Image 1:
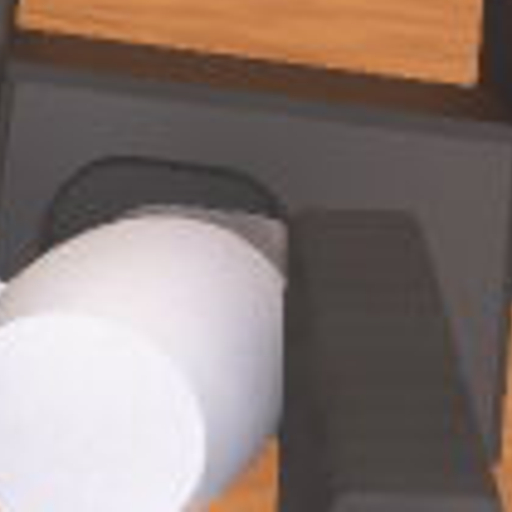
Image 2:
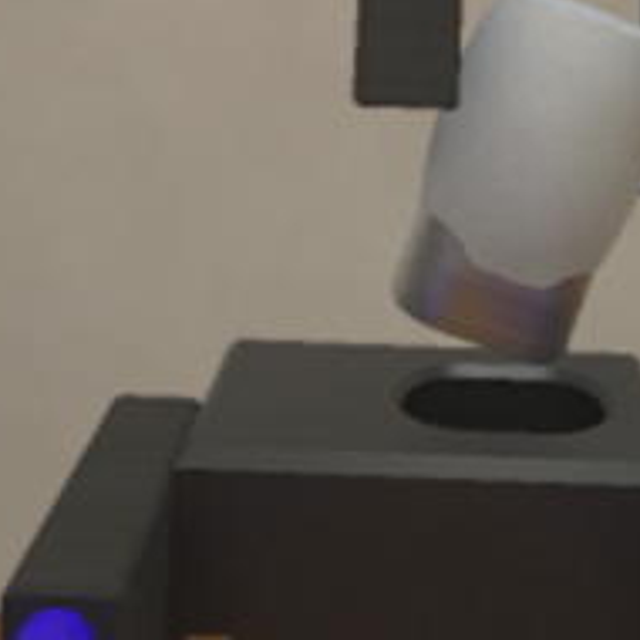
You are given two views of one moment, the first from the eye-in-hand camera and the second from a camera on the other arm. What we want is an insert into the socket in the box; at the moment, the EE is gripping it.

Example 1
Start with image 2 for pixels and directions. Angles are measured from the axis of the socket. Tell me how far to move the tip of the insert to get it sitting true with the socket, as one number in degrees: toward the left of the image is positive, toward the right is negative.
-18.6°
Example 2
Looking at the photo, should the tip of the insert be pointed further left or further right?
It should be pointed further right.
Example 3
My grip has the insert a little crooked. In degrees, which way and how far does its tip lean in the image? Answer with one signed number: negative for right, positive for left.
18.6°
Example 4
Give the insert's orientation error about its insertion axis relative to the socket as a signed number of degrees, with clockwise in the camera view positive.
-5.8°
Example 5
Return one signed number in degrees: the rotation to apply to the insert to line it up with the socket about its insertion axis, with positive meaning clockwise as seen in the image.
5.8
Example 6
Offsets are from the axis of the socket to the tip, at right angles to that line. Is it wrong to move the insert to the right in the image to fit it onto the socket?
No
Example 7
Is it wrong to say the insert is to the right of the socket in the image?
Yes
